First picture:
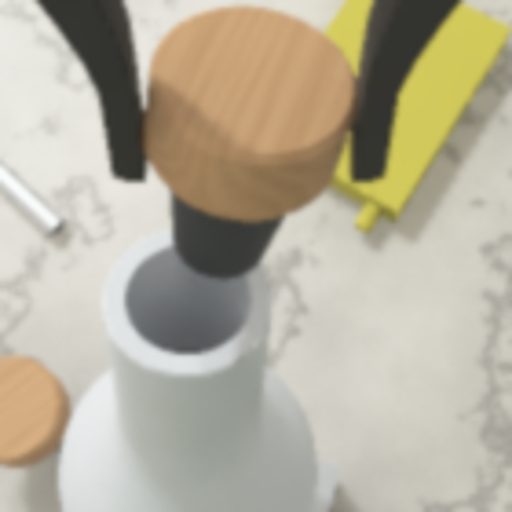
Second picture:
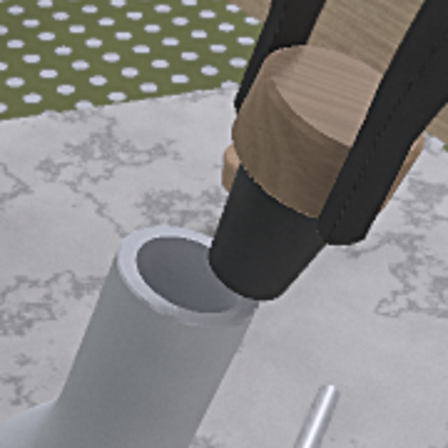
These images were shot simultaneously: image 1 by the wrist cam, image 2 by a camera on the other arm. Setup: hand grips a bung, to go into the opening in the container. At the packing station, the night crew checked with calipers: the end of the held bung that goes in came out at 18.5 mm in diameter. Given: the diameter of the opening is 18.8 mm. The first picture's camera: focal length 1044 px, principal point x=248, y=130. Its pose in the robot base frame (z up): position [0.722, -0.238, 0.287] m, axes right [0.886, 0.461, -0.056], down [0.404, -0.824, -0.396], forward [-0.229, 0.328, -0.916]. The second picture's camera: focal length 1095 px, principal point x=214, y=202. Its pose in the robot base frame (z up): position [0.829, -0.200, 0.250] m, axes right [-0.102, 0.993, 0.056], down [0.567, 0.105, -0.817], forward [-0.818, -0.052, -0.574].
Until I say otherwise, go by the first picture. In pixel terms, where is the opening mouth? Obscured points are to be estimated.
x=188, y=297
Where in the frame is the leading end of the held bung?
x=220, y=237
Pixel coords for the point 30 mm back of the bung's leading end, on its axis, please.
x=249, y=107
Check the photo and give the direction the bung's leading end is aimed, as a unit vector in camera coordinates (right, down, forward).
[-0.14, 0.63, 0.77]
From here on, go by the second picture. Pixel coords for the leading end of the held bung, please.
x=248, y=267
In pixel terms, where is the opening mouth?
x=190, y=273
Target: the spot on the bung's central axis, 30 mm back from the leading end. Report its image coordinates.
x=329, y=129
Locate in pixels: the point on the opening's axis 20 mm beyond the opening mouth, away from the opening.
x=232, y=177
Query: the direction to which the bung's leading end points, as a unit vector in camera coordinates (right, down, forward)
[-0.38, 0.71, 0.60]
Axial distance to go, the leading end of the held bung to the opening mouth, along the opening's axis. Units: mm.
5 mm
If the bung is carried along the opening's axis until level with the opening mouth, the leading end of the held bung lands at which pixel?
x=236, y=292
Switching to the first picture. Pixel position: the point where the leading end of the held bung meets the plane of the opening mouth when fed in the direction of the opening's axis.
x=219, y=257
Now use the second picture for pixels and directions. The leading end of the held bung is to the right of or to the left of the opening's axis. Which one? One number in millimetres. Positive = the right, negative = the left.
+8
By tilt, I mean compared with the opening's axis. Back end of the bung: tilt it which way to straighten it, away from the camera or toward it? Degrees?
Away from the camera, 4.7°
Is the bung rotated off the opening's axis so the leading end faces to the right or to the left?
Left
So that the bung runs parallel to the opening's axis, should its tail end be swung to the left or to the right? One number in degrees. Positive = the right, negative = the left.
-3.6
